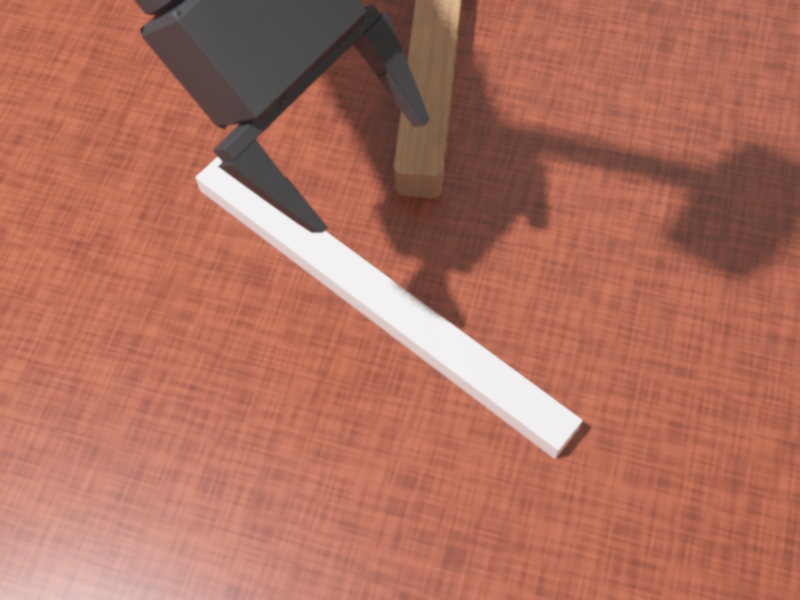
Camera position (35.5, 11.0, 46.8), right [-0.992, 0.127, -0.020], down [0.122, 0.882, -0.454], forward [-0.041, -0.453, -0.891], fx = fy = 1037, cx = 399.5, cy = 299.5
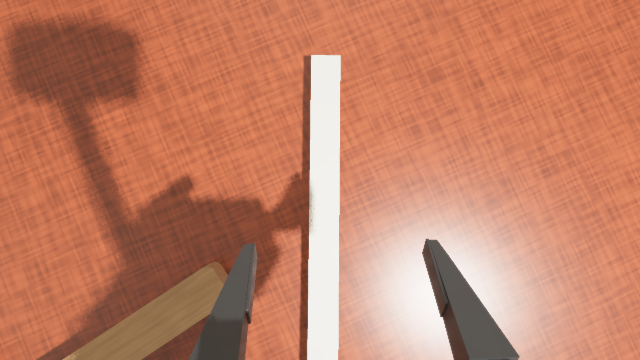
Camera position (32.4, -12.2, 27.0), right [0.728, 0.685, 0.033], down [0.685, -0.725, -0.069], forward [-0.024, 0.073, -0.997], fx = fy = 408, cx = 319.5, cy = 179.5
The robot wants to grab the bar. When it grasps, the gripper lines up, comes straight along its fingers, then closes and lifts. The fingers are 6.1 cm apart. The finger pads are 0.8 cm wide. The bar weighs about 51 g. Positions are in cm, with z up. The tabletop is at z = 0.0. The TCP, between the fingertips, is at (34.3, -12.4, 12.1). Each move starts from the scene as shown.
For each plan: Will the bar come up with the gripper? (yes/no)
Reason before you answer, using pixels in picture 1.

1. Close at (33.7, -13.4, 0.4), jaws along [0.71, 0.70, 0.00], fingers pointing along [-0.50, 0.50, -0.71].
Open fingertips: (354, 330) and (429, 245)
Their height above the table: 0.4 cm
Way in: clear.
The fingers overlap it by 1.6 cm from their tips.
Width at the pads: 1.8 cm
Once gripped, the pads press on it head-on.
Weight: about 51 g
Center of mass: (377, 296)
The pads can hold that.
Answer: yes

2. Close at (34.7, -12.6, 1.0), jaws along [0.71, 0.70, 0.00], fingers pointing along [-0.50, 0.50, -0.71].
Open fingertips: (334, 341) and (411, 255)
Their height above the table: 1.0 cm
Way in: clear.
The fingers overlap it by 0.7 cm from their tips.
Width at the pads: 1.9 cm
Once gripped, the pads press on it head-on.
Weight: about 51 g
Center of mass: (377, 296)
The pads can hold that.
Answer: yes

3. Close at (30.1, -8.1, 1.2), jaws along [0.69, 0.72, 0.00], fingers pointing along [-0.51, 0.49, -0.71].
Open fingertips: (443, 416) and (515, 320)
Their height above the table: 1.2 cm
Way in: clear.
The fingers overlap it by 0.6 cm from their tips.
Width at the pads: 1.8 cm
Once gripped, the pads press on it about 5° from head-on.
Weight: about 51 g
Center of mass: (377, 296)
The pads can hold that.
Answer: yes

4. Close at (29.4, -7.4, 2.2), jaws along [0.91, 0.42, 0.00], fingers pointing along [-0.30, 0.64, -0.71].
Open fingertips: (445, 405) and (553, 340)
Their height above the table: 2.2 cm
Way in: clear.
Between the pads: nothing. They close 0.9 cm to the side of it.
Answer: no

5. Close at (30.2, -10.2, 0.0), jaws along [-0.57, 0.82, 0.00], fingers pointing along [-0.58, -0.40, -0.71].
Open fingertips: (427, 299) and (513, 381)
Their height above the table: 0.0 cm
Way in: a finger hits the bar at (400, 309).
Answer: no

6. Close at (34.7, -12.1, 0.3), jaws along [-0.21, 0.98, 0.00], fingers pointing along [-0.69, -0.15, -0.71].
Open fingertips: (356, 263) and (396, 366)
Their height above the table: 0.3 cm
Way in: a finger hits the bar at (328, 262).
Answer: no

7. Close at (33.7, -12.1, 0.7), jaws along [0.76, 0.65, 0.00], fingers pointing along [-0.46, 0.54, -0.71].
Open fingertips: (352, 349) and (435, 267)
Their height above the table: 0.7 cm
Way in: clear.
The fingers overlap it by 1.2 cm from their tips.
Width at the pads: 1.8 cm
Once gripped, the pads press on it head-on.
Weight: about 51 g
Center of mass: (377, 296)
The pads can hold that.
Answer: yes

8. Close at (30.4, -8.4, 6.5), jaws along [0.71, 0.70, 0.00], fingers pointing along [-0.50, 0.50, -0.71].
Open fingertips: (435, 364) and (519, 264)
Their height above the table: 6.5 cm
Way in: clear.
Between the pads: nothing. They close 6.9 cm short of it.
Answer: no
